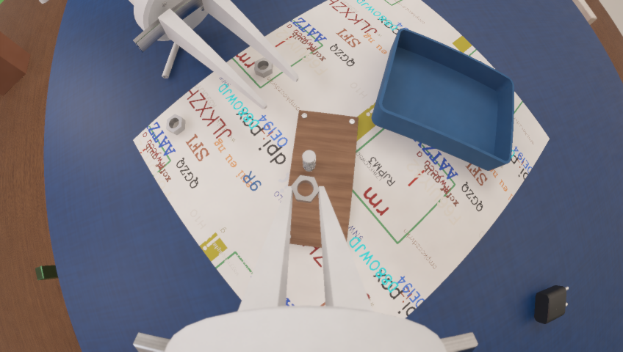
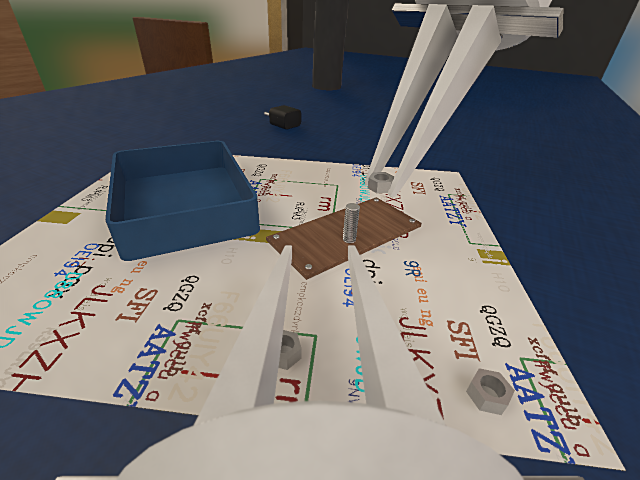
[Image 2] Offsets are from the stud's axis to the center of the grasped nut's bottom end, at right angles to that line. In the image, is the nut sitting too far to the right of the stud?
Yes
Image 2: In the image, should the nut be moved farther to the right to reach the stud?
No
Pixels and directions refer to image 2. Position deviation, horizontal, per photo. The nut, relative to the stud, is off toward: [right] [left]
Right
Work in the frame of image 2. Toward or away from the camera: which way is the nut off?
Away from the camera
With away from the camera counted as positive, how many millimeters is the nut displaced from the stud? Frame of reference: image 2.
19.2 mm
